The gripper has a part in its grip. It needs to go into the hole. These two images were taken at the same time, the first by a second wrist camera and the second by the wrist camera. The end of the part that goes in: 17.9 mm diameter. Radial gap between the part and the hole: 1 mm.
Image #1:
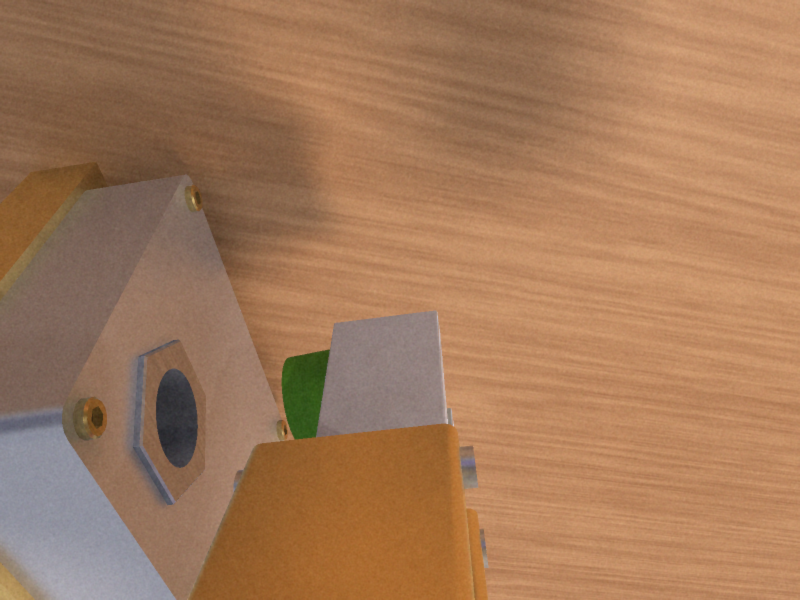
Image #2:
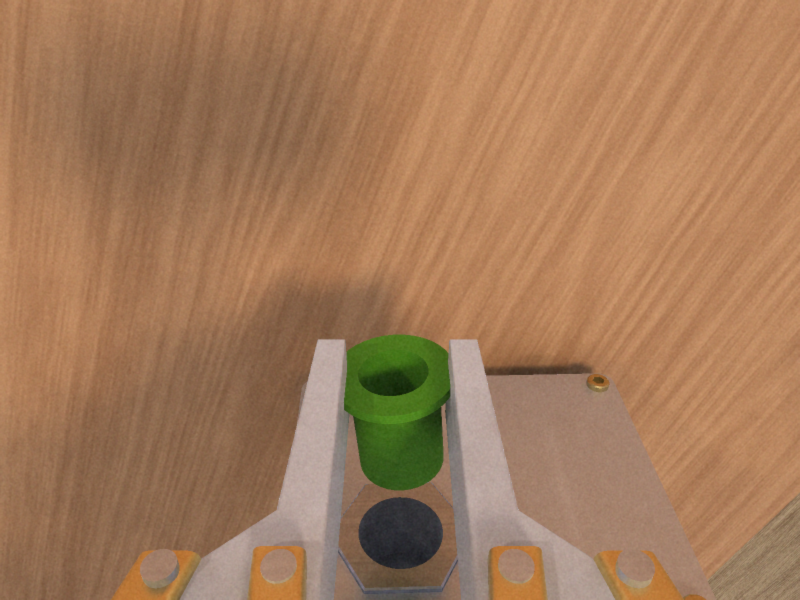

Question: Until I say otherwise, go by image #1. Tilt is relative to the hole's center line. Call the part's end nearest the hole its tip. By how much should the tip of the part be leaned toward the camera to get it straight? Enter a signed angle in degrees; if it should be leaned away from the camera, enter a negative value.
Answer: 3°
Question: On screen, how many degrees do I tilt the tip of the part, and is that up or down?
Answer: 3°, up
